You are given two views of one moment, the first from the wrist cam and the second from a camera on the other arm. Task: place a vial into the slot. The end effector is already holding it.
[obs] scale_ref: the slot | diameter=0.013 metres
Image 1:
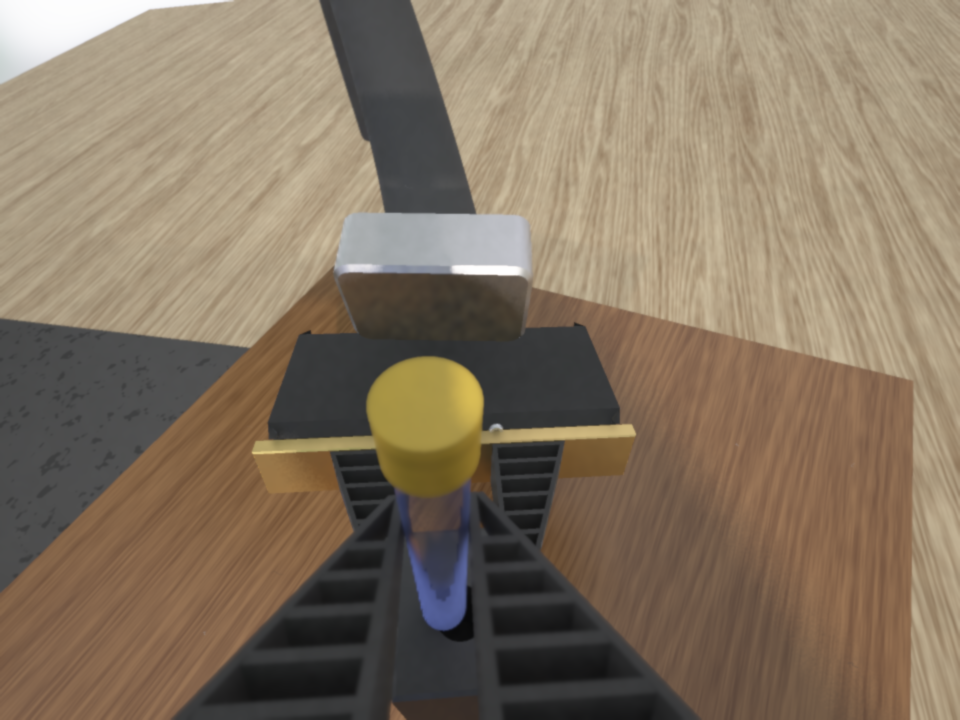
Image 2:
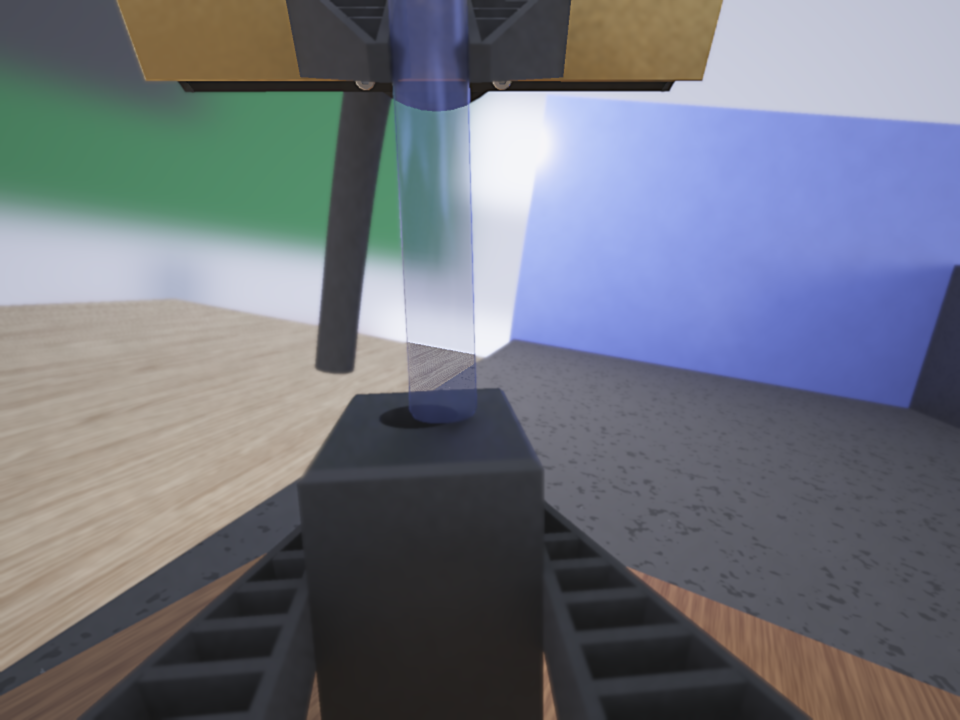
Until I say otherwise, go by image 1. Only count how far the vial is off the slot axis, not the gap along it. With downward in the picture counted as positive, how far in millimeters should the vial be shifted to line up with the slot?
+1.1 mm

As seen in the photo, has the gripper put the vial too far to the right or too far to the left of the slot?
It has put it too far to the left.

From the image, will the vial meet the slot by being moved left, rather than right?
No
